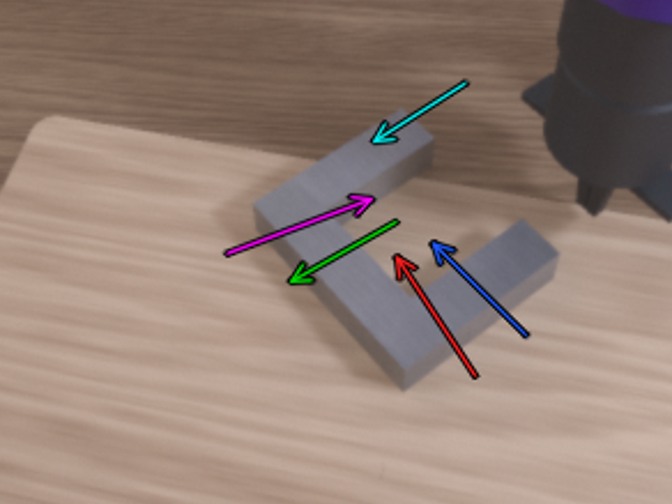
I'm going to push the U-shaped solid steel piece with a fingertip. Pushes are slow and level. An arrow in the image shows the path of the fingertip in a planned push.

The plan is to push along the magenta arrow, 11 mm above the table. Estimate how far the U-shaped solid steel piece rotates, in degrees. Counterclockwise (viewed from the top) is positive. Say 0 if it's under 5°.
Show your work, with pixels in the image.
The push goes from [227, 253] to [371, 199].
In the image, it goes mostly right.
The center of mass is at [388, 250].
The push's line passes above the center of mass.
Pushing right, above the center of mass, turns it clockwise.
Answer: -28
